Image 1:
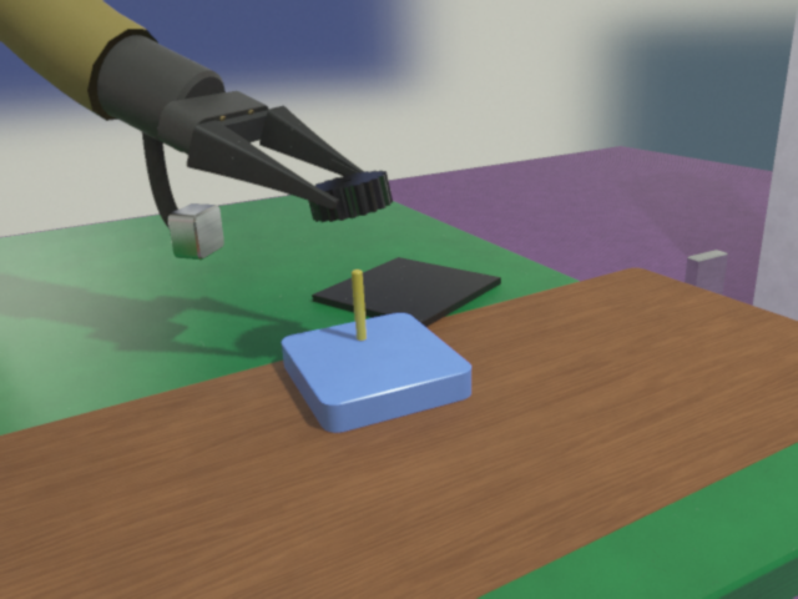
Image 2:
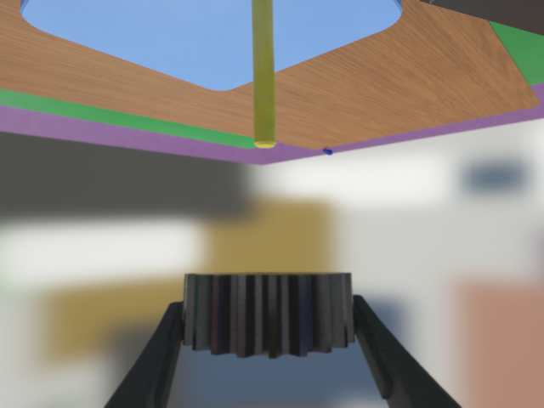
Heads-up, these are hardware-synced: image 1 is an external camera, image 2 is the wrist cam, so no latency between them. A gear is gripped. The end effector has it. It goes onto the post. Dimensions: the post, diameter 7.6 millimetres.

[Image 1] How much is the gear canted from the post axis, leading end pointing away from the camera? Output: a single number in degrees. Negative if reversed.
-2.8
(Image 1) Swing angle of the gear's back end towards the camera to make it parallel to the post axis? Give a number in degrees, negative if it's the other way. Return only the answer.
2.8
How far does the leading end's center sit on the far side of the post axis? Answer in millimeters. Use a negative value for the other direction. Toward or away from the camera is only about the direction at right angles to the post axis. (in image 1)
0
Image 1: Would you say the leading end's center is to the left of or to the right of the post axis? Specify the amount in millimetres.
Right, 1 mm
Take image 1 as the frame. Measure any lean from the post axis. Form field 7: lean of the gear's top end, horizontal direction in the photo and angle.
Left, 9.1°
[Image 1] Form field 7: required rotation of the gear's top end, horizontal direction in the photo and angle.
Right, 9.1°
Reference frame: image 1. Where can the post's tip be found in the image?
(356, 271)
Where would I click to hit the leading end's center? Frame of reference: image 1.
(353, 210)
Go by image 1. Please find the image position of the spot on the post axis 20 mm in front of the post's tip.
(354, 243)
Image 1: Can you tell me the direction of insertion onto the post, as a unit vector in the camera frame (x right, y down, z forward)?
[0.05, 0.93, 0.36]
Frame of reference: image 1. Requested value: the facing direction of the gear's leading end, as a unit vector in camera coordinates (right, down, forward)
[0.21, 0.92, 0.32]
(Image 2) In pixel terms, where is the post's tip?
(265, 146)
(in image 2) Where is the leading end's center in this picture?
(268, 272)
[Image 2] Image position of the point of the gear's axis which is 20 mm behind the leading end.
(268, 335)
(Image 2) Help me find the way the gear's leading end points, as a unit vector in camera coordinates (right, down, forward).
[-0.01, -0.98, 0.19]
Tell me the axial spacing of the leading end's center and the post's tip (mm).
43 mm
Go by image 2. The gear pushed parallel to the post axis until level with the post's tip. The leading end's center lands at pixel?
(265, 146)
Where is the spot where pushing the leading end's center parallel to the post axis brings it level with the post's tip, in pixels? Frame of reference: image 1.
(357, 271)
